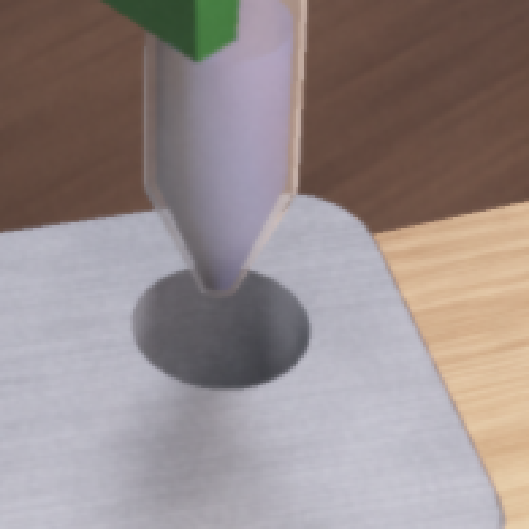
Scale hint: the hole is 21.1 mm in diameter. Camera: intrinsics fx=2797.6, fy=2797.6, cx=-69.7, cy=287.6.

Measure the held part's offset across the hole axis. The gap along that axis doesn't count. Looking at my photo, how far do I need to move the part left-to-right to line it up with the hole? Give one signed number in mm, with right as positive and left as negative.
+1 mm
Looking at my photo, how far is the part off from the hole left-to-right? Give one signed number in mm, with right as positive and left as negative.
-1 mm
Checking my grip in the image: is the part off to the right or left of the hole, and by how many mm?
Left, 1 mm
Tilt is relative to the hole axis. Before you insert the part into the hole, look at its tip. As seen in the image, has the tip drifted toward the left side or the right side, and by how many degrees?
The right side, 2.3 degrees
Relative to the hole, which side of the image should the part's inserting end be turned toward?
Left
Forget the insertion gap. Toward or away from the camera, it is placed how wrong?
Too much toward the camera
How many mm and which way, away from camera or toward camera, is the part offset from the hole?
1 mm toward the camera.
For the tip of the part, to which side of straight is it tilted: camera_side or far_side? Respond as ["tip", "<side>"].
["tip", "camera_side"]
